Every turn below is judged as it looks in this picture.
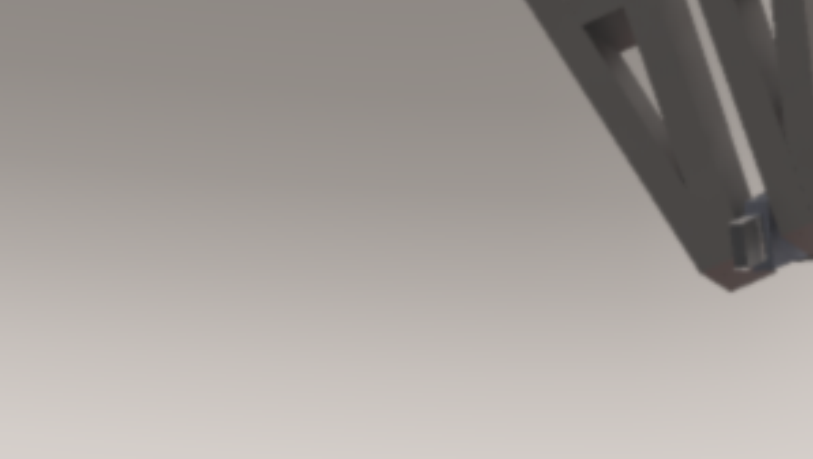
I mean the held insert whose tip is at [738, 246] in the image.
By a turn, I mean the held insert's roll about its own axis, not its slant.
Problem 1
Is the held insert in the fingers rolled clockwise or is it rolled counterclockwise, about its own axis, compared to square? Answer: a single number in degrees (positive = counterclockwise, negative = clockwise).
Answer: -17

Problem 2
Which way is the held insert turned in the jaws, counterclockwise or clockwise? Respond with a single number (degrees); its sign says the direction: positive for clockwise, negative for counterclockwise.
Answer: +17
